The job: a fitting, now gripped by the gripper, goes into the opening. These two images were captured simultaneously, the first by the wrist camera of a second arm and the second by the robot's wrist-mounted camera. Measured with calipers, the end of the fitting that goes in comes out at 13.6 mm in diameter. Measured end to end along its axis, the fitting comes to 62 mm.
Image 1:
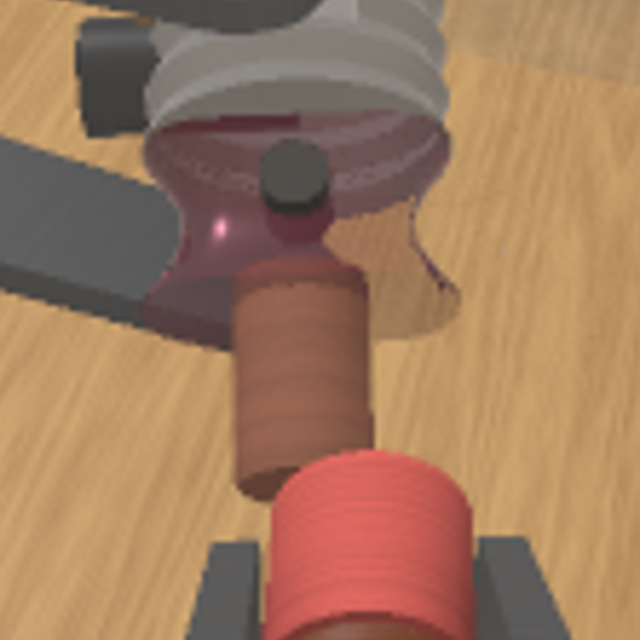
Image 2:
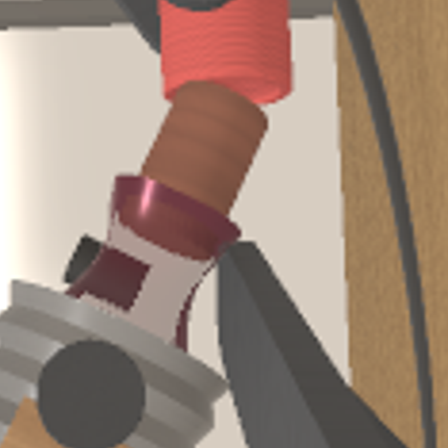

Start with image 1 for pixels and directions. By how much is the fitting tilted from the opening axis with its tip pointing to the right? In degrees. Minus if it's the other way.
3.7
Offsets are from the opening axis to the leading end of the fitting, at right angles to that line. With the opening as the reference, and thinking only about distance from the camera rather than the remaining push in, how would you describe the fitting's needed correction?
Further from the camera
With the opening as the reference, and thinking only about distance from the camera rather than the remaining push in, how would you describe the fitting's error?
Closer to the camera than the target
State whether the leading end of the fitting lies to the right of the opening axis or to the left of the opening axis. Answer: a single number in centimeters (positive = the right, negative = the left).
-0.65
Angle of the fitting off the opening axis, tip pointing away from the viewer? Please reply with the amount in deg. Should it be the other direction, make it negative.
26.0
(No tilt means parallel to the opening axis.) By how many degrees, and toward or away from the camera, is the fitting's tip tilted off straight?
26.0 degrees, away from the camera.
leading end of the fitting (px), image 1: [305, 486]
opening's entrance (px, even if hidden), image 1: [372, 518]
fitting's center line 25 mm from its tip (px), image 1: [299, 251]
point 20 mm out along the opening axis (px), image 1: [374, 375]
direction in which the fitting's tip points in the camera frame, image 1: [0.04, 0.91, -0.41]
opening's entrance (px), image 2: [227, 94]
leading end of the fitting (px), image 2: [225, 103]
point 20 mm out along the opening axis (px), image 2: [233, 229]
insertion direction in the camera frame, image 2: [-0.01, -0.96, 0.27]
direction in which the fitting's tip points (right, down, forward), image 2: [0.43, -0.86, 0.29]
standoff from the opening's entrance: 0.30 cm
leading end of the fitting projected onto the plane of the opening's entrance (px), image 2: [224, 82]
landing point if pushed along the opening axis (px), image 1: [304, 509]
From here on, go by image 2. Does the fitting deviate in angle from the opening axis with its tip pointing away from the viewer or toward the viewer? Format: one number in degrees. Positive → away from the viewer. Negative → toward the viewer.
6.2
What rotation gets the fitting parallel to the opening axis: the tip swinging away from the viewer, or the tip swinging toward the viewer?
toward
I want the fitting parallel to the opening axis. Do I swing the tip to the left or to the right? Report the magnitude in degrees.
25.5° left
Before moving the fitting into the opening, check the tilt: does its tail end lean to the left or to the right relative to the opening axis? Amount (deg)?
25.5° left
